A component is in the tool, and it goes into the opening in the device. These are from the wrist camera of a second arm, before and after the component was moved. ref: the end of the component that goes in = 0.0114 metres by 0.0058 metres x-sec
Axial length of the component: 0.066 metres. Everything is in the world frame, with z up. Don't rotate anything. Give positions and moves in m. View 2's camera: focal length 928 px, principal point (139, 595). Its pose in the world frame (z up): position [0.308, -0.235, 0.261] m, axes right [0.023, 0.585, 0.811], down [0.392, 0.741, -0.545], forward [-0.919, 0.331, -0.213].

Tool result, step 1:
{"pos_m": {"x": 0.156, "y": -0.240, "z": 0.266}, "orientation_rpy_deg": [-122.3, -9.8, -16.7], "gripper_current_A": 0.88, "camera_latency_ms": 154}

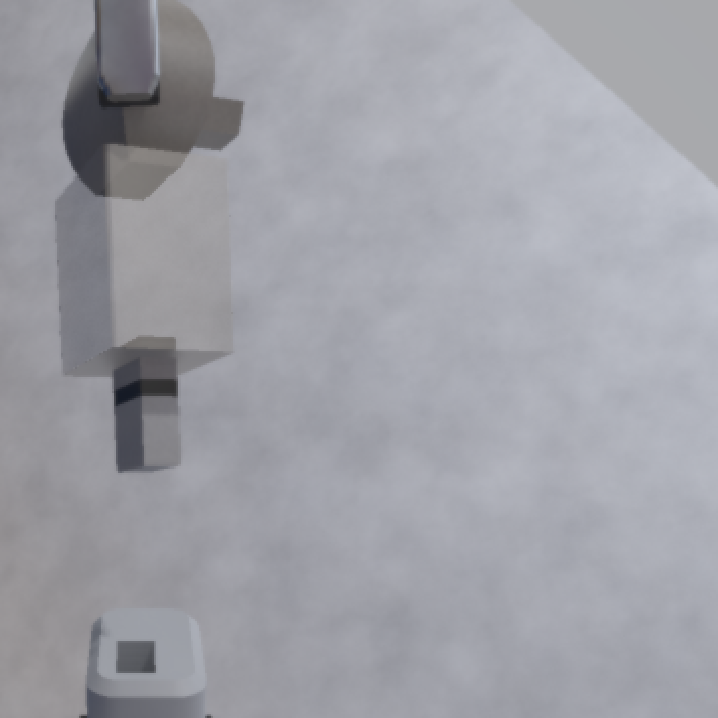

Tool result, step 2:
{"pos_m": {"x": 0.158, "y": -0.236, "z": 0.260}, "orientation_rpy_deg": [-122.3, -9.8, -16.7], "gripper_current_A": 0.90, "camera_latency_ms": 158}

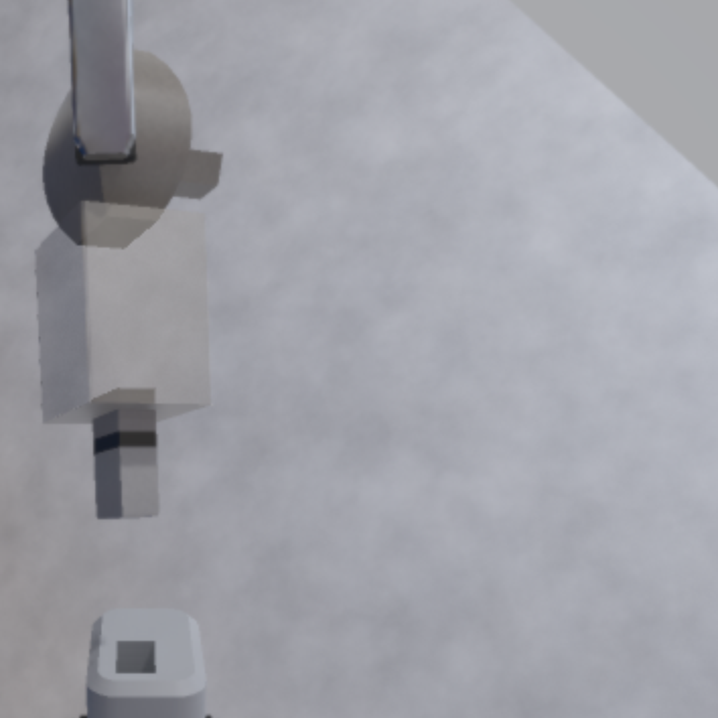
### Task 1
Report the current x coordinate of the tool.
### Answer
0.158 m
